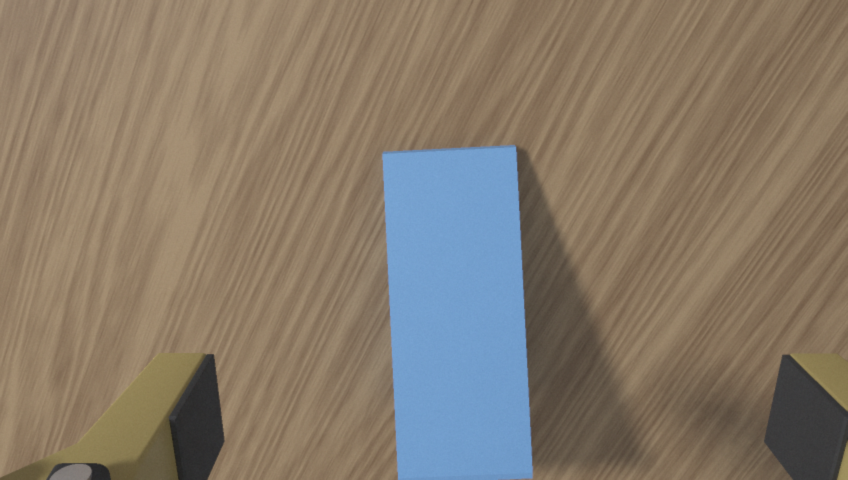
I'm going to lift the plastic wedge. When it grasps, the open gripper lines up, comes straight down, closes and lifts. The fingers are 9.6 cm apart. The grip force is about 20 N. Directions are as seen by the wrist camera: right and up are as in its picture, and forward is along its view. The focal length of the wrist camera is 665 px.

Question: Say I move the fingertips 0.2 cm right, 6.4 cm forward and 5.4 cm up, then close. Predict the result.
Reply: The fingers miss it, and close on air.

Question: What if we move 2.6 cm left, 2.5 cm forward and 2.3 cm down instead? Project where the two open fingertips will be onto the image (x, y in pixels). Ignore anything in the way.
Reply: (135, 478) and (587, 478)

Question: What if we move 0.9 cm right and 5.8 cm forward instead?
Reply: (320, 345) and (688, 345)

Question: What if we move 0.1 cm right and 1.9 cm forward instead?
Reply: (253, 376) and (727, 376)
